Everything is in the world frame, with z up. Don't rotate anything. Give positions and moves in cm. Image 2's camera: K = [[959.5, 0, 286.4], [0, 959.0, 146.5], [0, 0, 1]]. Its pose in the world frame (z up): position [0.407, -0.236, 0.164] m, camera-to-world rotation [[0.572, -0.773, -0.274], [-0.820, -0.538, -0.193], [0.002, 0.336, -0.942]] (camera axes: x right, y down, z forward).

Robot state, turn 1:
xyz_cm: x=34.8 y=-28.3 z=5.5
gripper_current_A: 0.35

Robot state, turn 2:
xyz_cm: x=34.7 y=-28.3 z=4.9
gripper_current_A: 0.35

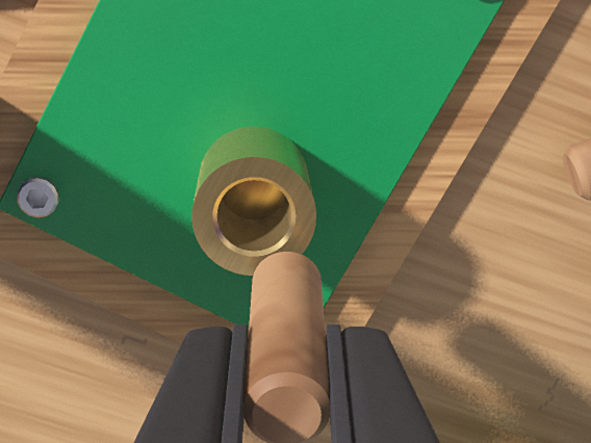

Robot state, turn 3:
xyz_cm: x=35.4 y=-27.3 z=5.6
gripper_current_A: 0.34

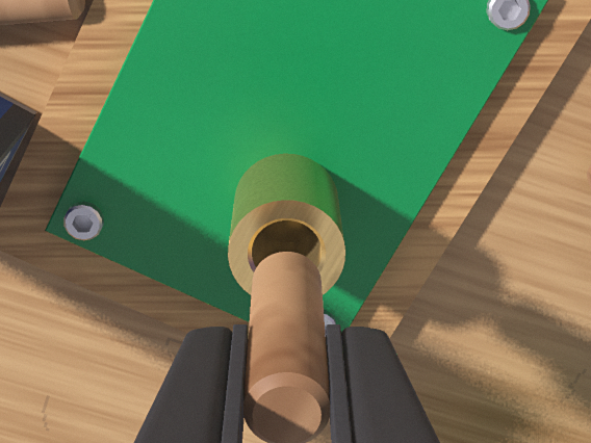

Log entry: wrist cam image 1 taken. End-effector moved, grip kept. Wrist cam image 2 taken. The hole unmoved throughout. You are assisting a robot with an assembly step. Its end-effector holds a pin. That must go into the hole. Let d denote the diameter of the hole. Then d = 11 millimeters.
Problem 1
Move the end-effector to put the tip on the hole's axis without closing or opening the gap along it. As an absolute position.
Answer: x=35.4 y=-27.3 z=5.6

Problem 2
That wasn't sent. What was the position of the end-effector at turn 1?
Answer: x=34.8 y=-28.3 z=5.5

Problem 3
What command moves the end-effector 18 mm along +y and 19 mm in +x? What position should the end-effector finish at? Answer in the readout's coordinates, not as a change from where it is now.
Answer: x=37.3 y=-25.5 z=5.6
